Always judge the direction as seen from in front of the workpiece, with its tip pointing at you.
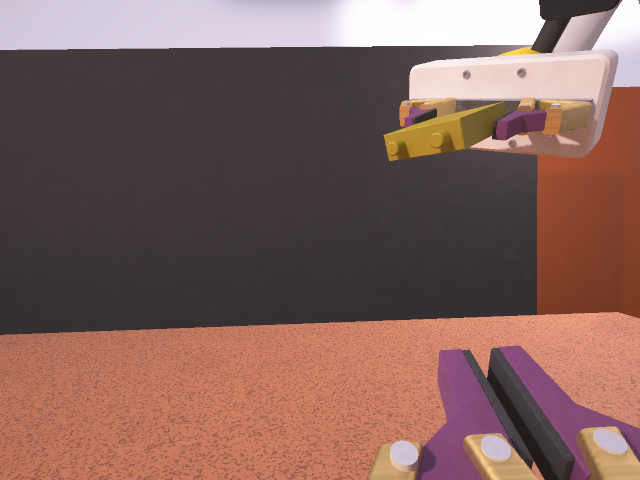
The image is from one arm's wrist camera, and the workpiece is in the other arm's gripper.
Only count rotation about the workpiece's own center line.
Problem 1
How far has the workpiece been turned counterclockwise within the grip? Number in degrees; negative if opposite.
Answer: 14
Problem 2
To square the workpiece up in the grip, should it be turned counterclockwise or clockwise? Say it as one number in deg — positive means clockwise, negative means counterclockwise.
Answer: 14
